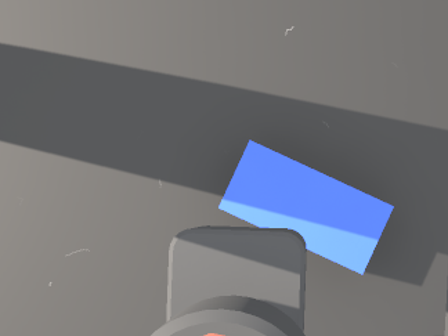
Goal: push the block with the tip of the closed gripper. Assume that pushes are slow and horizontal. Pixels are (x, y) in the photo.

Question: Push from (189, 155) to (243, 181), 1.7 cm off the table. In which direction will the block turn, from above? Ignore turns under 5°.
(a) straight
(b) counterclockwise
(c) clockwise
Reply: a
